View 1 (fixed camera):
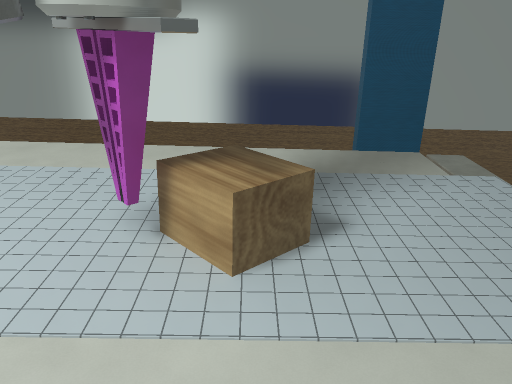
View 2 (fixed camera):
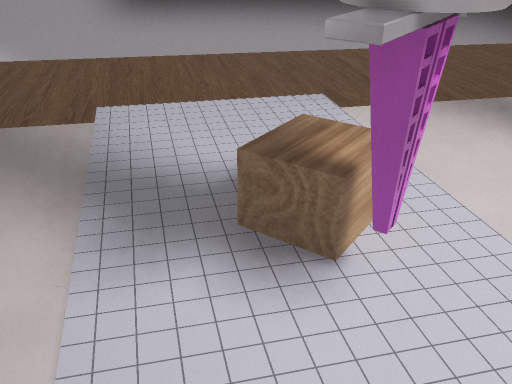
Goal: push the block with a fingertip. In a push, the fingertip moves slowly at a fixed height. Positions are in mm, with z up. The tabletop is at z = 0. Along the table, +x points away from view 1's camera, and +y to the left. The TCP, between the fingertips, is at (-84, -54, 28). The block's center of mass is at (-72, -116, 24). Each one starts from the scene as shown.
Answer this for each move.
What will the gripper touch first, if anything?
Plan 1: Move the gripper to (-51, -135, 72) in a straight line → The block
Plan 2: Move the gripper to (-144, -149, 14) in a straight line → The block
